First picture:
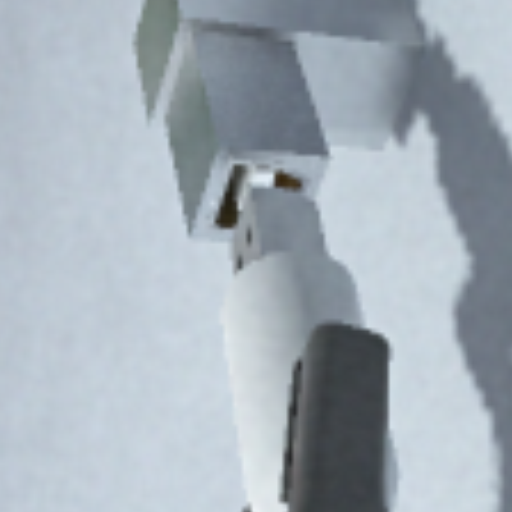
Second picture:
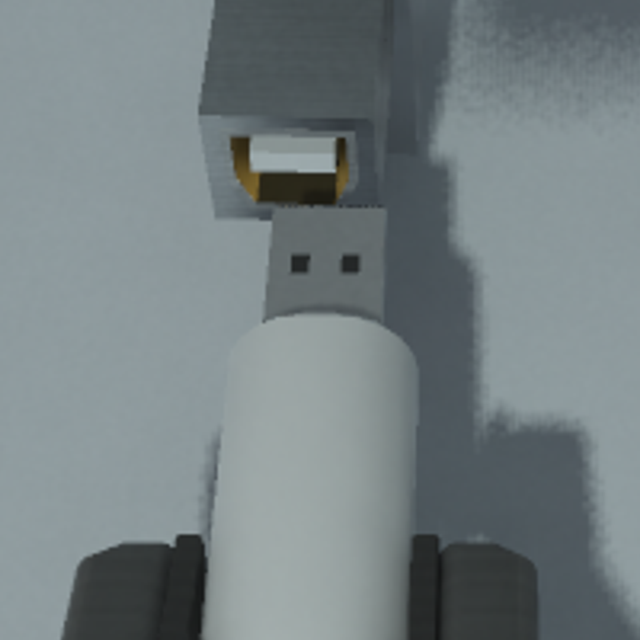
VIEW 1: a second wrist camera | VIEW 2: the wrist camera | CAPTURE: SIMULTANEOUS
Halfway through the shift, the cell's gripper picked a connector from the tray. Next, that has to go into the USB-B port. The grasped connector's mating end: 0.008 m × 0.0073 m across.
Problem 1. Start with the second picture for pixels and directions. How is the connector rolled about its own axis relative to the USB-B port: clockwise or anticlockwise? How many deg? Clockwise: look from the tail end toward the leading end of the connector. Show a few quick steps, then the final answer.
Across its leading end, its midline runs from (277, 239) to (386, 239)
Matched to the USB-B port, that would run from (277, 239) to (386, 239)
So it's rolled about 0°
=> 0°
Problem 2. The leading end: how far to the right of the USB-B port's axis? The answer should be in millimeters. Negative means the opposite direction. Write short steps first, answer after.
Leading end at (332, 239), USB-B port at (291, 170)
Gap along the axis ≈ 7.0 mm
Pushed straight in, it lands at (338, 165)
Its miss has a component of 46.5 px to the right
Scale that way ≈ 13.32 px/mm
Offset = 46.5 / 13.32 = 3.5 mm
=> 3.5
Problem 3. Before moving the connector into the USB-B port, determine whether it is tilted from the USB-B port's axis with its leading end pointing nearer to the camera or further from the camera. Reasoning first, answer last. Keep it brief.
If it were straight, the connector would be seen about 52° from end-on
It's seen about 48° from end-on
Its tail end leans 52 - 48 = 4° nearer to the camera, so its leading end points further from the camera
=> further
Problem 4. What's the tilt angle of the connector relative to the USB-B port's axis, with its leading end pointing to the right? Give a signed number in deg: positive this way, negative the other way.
-1
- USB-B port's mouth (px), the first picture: (259, 199)
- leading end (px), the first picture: (274, 217)
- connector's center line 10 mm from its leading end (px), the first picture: (286, 285)
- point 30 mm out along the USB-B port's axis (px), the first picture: (318, 416)
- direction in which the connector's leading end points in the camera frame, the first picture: [-0.19, -0.64, 0.74]
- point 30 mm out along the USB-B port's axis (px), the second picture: (253, 516)
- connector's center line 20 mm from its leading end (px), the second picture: (317, 460)
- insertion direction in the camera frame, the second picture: [0.03, -0.80, 0.59]
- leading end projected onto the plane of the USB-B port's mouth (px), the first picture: (261, 172)
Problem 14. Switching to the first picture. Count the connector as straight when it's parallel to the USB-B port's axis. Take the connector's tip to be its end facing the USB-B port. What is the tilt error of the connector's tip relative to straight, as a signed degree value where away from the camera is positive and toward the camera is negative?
+4°
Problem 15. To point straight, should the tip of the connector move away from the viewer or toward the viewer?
toward
